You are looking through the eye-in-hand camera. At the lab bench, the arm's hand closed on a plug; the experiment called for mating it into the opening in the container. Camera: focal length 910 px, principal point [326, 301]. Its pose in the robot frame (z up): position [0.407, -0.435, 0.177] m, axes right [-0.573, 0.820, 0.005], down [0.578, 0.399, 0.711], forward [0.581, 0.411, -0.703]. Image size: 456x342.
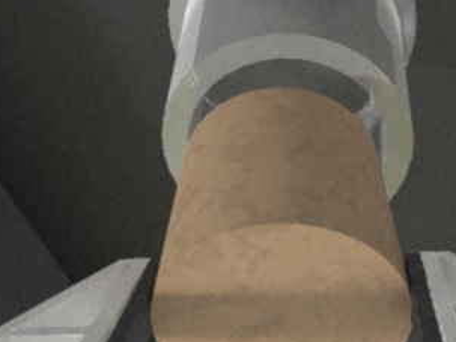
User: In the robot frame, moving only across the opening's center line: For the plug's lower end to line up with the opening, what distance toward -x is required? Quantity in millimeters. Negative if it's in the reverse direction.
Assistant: -1

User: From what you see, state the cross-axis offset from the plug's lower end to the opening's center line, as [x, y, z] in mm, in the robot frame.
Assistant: [0.7, 1.2, 0.0]

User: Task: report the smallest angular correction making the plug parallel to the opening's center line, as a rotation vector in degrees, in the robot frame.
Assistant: [1, 1, 0]

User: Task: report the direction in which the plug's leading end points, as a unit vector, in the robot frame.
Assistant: [0.02, -0.03, -1.00]

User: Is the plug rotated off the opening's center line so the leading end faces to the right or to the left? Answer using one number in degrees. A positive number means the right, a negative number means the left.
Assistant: -1.8

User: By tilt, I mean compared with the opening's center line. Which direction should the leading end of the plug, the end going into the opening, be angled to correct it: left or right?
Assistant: right

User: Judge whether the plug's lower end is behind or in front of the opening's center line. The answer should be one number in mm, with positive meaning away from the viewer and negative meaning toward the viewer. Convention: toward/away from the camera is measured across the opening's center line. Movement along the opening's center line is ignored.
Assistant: -1
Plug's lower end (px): [281, 172]
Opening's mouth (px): [288, 147]
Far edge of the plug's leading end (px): [278, 244]
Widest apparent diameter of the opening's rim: 200 px
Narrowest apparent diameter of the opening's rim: 165 px
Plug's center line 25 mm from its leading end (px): [282, 309]
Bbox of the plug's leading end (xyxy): [184, 87, 377, 244]
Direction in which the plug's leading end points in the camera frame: [-0.04, -0.71, 0.70]
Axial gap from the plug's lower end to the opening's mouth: 7 mm
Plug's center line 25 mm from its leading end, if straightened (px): [275, 309]
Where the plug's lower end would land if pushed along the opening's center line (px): [283, 140]
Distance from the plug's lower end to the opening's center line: 1 mm
